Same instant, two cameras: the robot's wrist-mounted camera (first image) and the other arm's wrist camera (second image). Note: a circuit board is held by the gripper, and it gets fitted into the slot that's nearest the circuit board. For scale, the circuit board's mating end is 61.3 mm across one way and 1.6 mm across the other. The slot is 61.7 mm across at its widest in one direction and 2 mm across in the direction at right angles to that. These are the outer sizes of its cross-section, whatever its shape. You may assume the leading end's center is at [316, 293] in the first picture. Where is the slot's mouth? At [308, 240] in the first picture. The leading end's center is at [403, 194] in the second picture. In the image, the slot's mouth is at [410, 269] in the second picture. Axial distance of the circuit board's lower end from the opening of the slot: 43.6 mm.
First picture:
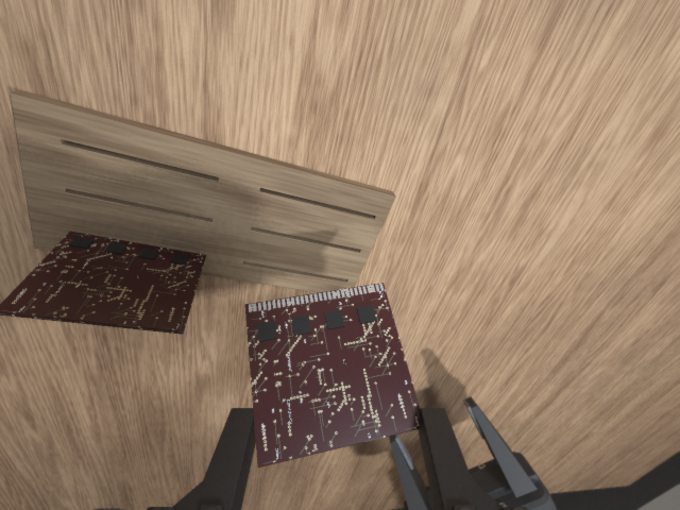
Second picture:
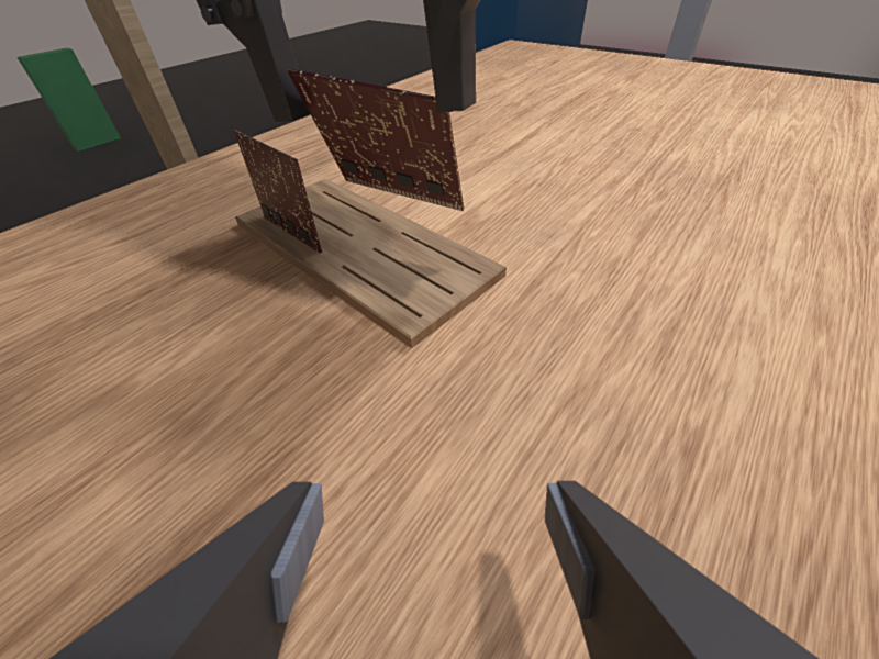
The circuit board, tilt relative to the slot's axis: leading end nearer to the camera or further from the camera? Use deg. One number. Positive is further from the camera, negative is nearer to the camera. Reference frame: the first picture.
-26
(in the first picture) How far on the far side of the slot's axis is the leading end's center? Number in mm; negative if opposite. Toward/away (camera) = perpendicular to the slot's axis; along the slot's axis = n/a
0.1
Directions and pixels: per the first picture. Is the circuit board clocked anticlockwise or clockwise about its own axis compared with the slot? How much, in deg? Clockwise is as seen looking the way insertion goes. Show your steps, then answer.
Across its leading end, its midline runs from [247, 304] to [380, 283]
Matched to the slot, that would run from [248, 295] to [373, 292]
So it's rolled about 19° anticlockwise
Answer: Anticlockwise, 19°
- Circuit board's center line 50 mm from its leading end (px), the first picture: [339, 416]
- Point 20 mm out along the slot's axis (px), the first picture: [311, 262]
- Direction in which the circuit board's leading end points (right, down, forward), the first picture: [-0.20, -0.86, 0.47]
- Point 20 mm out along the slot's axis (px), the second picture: [407, 237]
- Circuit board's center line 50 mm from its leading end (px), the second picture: [371, 108]
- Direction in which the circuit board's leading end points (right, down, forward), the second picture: [0.14, 0.34, 0.93]
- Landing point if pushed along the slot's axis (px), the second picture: [410, 269]
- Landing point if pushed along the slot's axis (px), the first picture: [308, 240]
